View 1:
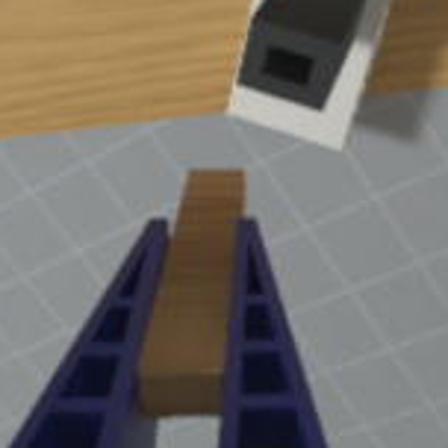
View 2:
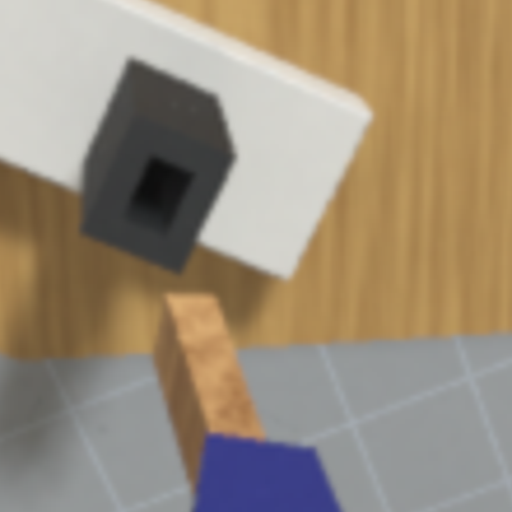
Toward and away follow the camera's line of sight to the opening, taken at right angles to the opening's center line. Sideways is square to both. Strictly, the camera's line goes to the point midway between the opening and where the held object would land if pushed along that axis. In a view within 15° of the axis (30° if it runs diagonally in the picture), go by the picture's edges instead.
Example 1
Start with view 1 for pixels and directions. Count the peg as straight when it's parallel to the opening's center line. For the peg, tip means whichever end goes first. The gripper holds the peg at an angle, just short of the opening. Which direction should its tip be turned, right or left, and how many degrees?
Right, 6.9 degrees
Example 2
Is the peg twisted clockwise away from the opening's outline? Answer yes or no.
No
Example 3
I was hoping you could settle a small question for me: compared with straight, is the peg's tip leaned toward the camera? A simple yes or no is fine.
No
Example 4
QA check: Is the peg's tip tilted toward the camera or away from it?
The tip is tilted 16.4° away from the camera.
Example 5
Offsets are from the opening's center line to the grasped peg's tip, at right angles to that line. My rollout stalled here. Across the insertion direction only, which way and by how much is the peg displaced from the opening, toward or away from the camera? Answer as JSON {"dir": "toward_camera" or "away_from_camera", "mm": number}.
{"dir": "toward_camera", "mm": 1}
